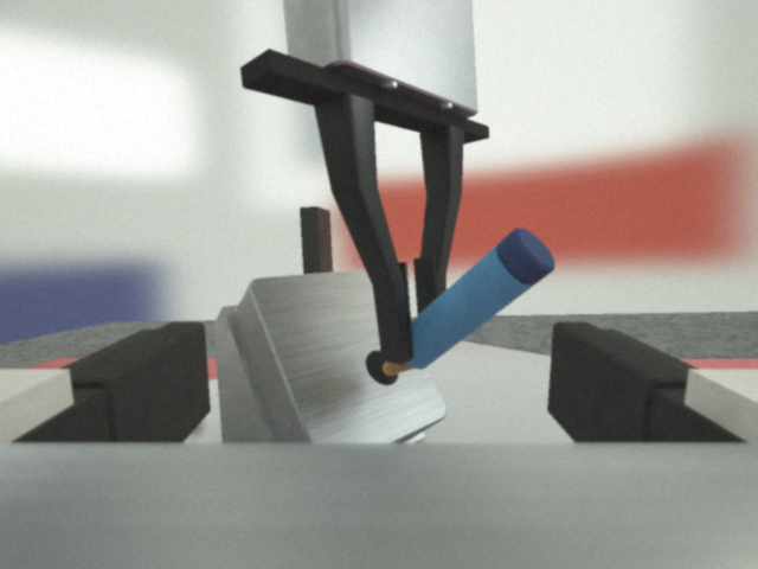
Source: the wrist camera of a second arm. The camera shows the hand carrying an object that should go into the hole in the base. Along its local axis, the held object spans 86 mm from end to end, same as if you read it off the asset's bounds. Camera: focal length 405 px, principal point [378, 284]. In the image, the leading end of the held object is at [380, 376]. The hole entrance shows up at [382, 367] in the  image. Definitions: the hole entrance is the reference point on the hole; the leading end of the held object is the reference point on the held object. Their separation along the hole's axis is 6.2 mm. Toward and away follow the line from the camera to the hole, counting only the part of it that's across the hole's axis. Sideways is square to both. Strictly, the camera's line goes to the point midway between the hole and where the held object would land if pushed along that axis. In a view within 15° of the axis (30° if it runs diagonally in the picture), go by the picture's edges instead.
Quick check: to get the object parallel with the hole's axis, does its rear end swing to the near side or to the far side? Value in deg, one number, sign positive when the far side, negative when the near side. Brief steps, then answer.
Leading end at [380, 376]
50 mm back along its center line: [457, 312]
If it were straight, that would be at [453, 314]
The difference has a component of 4.7 px to the far side
At about 1.6 px/mm, that's 4.7 / 1.6 = 2.9 mm
Its rear end leans asin(2.9 / 50) = 3° that way, so its leading end points to the near side
So: -3

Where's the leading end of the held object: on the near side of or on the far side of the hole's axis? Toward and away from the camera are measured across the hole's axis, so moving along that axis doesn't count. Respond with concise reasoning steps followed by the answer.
Leading end at [380, 376], hole at [382, 367]
Gap along the axis ≈ 6.2 mm
Pushed straight in, it lands at [372, 382]
Its miss has a component of 17.4 px to the near side
Scale that way ≈ 1.68 px/mm
Offset = 17.4 / 1.68 = 10.4 mm
So: near side

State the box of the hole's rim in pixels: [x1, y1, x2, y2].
[365, 350, 398, 385]

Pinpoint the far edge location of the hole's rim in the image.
[392, 358]

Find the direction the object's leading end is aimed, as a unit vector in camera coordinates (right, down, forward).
[-0.55, 0.59, 0.59]

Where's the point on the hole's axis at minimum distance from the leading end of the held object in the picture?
[389, 361]
